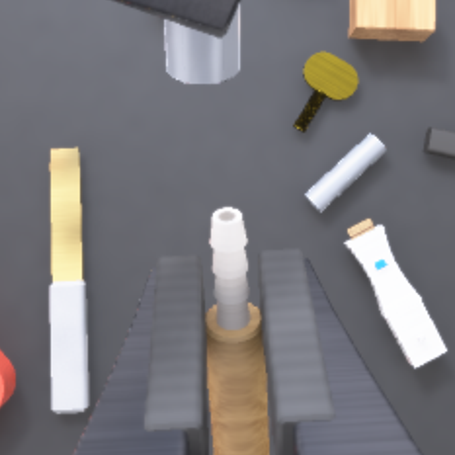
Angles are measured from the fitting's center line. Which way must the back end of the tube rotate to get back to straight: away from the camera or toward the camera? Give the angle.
Away from the camera, 6°
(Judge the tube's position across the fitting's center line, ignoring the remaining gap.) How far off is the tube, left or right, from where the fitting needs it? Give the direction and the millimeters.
2.3 mm left
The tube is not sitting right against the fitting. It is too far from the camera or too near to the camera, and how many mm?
Too far from the camera, by 7.3 mm.
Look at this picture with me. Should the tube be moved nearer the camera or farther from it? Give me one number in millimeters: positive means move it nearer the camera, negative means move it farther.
+7.3 mm
